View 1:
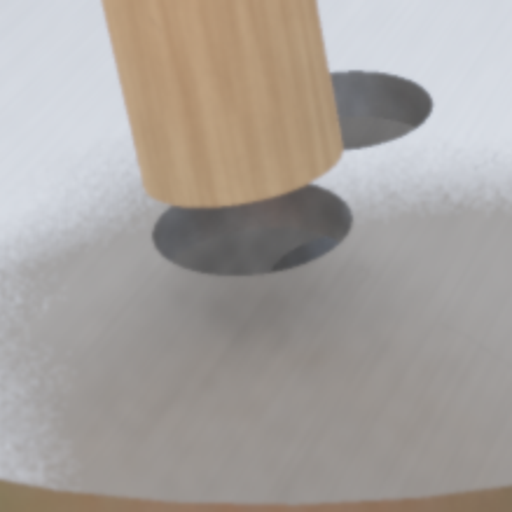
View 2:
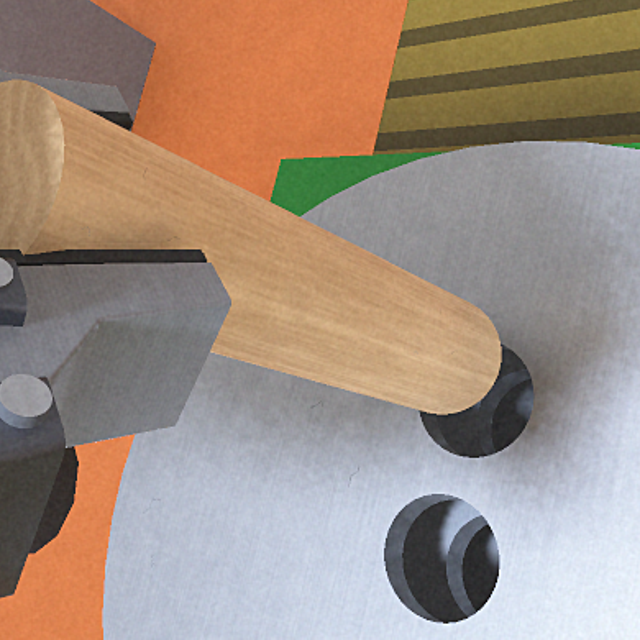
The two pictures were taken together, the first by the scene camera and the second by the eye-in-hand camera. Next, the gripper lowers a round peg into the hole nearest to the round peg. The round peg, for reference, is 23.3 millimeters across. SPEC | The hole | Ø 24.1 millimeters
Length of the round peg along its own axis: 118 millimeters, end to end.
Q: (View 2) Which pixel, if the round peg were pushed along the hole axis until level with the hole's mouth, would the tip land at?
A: (468, 368)
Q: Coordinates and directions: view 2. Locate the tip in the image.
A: (440, 354)
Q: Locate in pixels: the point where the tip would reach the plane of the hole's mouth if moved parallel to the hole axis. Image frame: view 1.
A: (253, 250)
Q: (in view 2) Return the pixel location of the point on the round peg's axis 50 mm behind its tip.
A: (309, 304)
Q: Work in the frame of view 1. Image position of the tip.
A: (243, 166)
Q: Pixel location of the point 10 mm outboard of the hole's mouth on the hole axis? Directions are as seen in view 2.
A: (447, 385)
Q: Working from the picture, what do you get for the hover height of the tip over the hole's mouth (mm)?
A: 11 mm
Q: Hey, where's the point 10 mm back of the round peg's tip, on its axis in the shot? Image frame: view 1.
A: (226, 82)
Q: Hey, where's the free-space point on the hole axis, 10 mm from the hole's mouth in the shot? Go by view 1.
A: (243, 149)
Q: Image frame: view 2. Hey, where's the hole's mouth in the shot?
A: (473, 397)
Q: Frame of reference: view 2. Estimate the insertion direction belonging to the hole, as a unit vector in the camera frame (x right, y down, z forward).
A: [0.74, 0.32, 0.59]
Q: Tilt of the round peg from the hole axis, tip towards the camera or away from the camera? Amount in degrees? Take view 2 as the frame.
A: away, 8°
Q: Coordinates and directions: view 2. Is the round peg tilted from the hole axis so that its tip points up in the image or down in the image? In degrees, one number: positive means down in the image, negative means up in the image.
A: -2
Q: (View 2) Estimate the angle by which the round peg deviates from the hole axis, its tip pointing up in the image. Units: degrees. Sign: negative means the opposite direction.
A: 2
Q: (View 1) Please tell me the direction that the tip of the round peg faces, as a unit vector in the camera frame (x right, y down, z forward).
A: [0.15, 0.85, 0.50]
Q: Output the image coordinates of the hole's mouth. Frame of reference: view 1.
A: (252, 225)
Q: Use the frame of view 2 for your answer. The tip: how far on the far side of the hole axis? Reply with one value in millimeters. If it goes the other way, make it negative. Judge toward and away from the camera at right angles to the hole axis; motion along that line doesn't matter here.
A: 4
